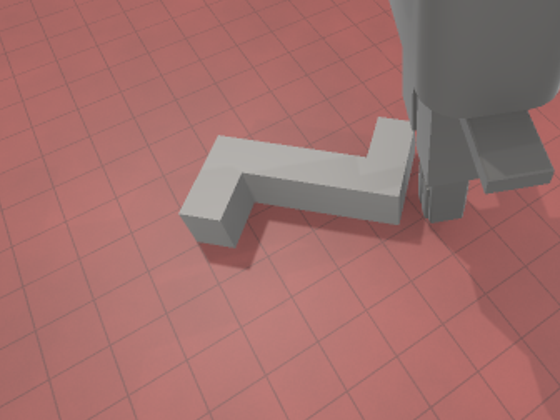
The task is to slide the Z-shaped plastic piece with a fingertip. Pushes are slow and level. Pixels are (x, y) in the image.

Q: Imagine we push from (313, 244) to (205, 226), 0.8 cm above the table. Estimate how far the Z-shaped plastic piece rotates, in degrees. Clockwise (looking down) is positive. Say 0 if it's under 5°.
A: 13
